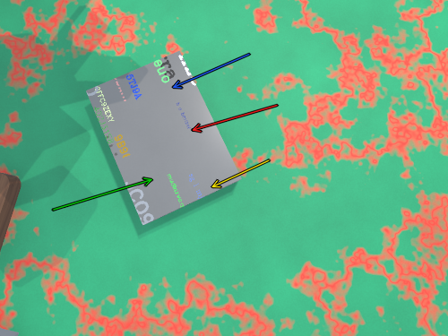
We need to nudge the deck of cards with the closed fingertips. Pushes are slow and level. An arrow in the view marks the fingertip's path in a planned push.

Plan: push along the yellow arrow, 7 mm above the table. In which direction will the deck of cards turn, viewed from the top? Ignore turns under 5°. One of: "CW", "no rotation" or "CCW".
CW
